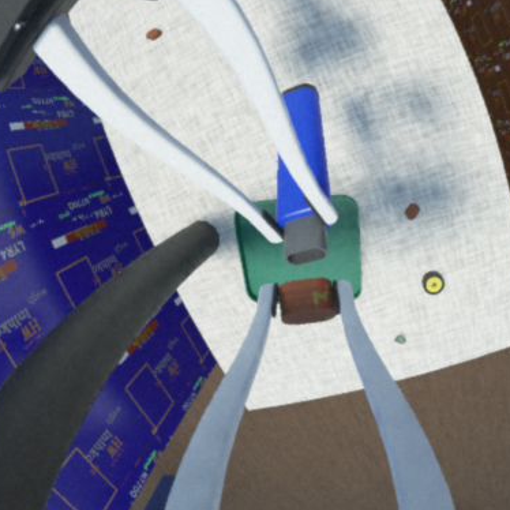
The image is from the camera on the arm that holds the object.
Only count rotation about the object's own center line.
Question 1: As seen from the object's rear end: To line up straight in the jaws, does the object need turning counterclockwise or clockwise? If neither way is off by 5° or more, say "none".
none
